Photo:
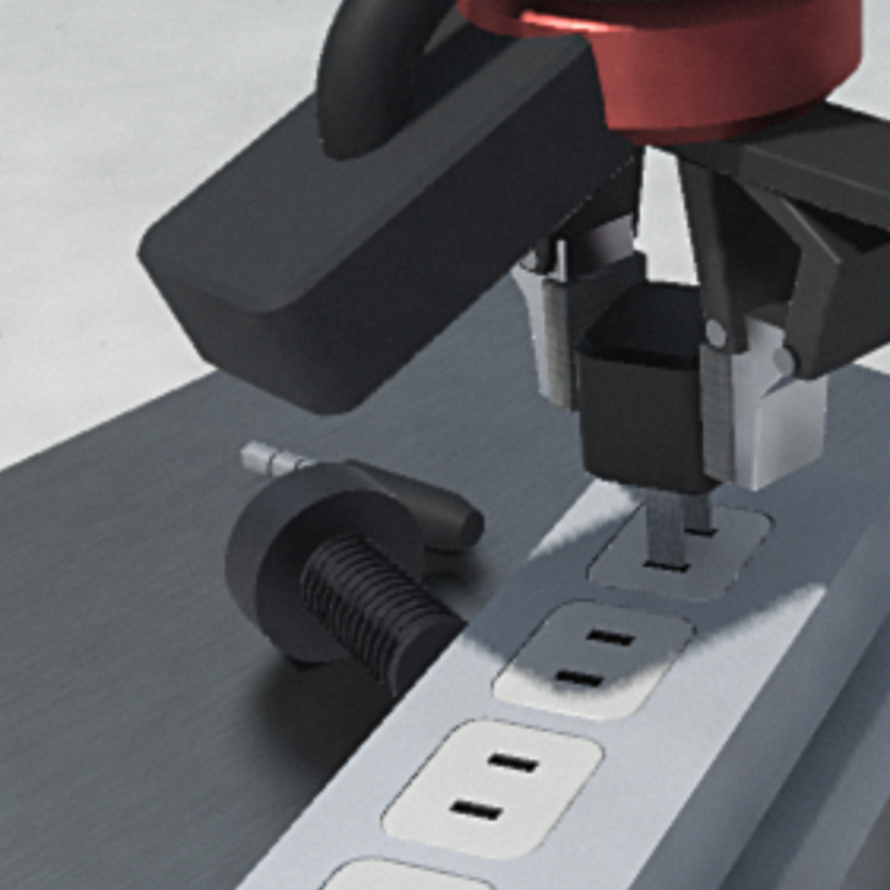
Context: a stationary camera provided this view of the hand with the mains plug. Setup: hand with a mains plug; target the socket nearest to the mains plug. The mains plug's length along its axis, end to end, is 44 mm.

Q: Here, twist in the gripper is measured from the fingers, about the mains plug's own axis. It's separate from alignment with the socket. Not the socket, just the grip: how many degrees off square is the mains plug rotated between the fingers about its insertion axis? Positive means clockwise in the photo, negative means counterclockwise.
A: -24°
